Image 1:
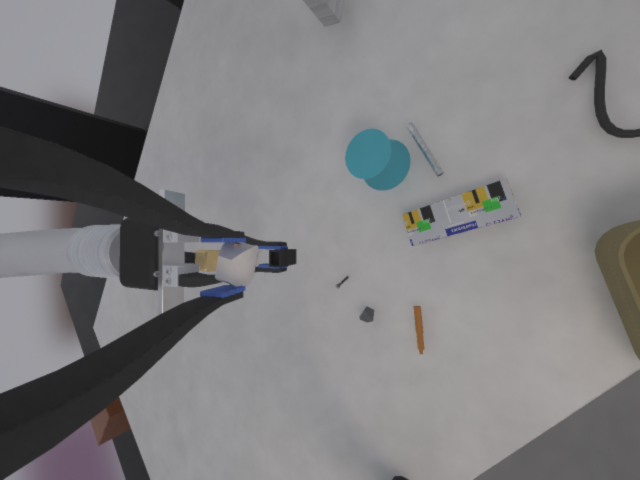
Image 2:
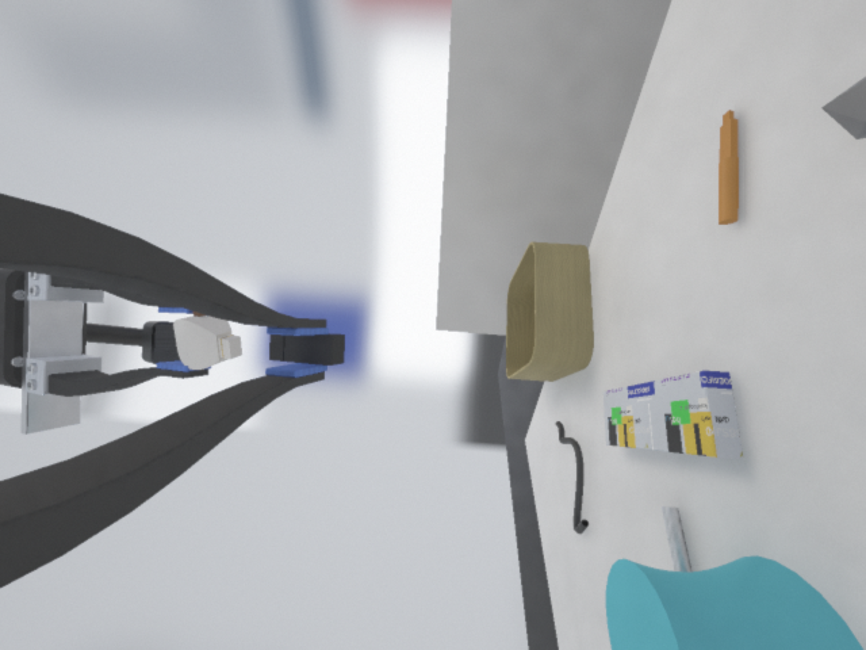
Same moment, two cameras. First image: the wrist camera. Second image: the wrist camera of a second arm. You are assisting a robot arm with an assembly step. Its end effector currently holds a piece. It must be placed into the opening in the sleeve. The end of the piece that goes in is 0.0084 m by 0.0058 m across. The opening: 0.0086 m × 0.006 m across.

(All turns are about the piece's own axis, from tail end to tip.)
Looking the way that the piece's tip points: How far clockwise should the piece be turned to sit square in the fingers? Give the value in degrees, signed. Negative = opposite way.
-15

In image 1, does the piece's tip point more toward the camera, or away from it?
away

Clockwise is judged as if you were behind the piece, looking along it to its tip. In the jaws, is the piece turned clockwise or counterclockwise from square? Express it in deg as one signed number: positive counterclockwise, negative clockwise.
-15
